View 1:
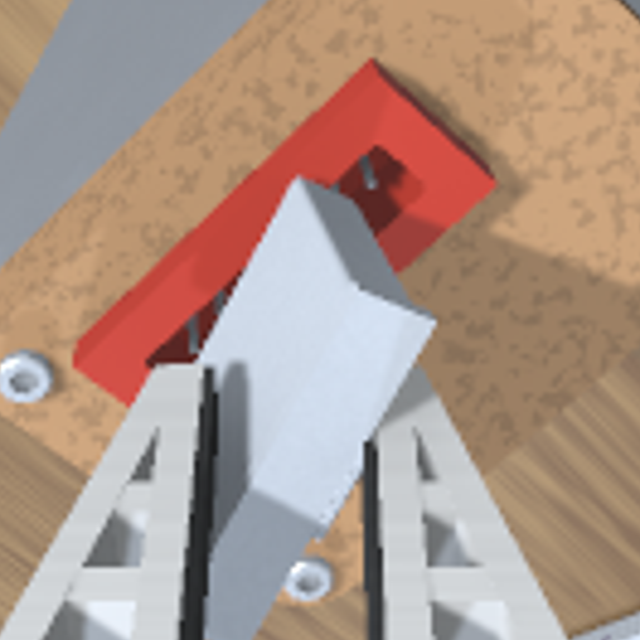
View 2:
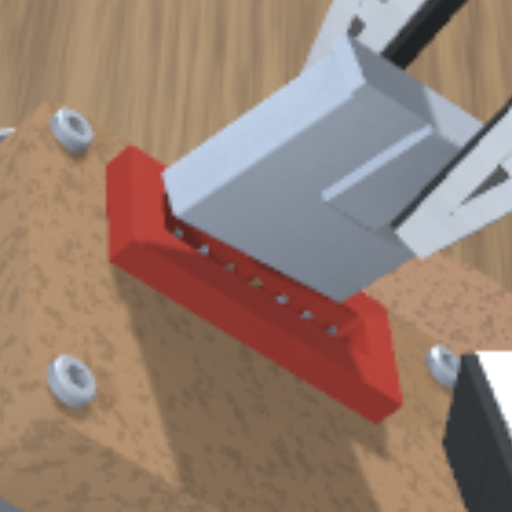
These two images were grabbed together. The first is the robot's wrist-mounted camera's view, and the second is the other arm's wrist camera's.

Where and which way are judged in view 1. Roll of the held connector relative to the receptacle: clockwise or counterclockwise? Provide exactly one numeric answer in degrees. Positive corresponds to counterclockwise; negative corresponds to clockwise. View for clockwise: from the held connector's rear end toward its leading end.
+16
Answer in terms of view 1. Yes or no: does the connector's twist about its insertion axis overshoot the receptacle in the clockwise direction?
No
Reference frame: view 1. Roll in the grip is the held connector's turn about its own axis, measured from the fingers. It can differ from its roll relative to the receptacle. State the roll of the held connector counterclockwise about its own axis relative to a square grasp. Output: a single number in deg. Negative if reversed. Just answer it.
-28
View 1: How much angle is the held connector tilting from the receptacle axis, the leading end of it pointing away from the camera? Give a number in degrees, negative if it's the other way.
+5
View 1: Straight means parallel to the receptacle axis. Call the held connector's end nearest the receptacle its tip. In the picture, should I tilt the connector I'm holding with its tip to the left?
No
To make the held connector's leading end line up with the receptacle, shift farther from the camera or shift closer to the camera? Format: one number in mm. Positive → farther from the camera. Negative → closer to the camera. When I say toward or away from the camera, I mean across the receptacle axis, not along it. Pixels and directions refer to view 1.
-3
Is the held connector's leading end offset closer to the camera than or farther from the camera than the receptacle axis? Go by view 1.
farther
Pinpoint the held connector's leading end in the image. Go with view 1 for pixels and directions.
(249, 328)
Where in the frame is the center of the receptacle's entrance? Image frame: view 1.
(282, 277)
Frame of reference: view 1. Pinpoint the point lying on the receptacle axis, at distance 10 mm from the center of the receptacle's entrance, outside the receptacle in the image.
(293, 331)
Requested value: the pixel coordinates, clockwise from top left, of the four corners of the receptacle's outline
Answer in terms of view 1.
(141, 363), (377, 142), (429, 188), (195, 403)
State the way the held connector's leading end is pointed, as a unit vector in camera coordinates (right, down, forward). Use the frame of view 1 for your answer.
[-0.19, -0.37, 0.91]
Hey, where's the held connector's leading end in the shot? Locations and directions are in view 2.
(252, 240)
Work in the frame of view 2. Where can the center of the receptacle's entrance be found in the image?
(267, 274)
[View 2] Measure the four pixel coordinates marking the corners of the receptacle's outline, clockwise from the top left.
(162, 189), (363, 316), (370, 358), (164, 230)
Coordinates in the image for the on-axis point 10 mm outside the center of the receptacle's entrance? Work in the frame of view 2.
(326, 227)
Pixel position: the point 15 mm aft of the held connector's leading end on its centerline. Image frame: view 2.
(354, 173)
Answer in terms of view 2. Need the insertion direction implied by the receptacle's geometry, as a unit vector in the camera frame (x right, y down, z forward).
[-0.58, 0.59, 0.56]
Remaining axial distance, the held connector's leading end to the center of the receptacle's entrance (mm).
3 mm
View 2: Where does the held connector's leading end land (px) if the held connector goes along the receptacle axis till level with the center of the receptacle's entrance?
(234, 255)
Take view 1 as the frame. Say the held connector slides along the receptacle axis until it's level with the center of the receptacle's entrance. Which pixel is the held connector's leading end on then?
(246, 312)
